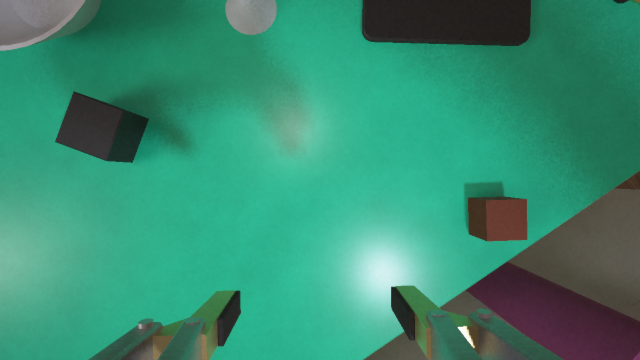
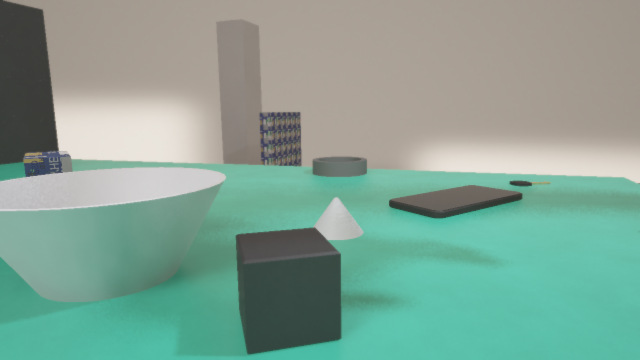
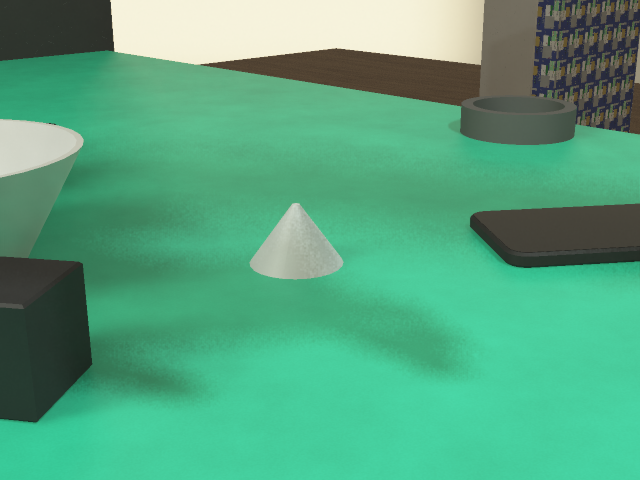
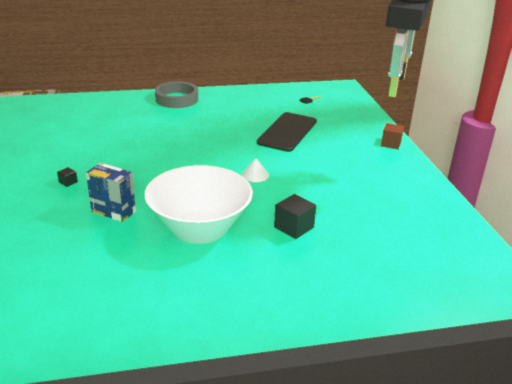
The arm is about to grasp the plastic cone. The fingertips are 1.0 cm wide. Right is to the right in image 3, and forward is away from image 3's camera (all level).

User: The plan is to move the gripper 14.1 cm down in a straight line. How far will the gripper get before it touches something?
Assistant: All the way
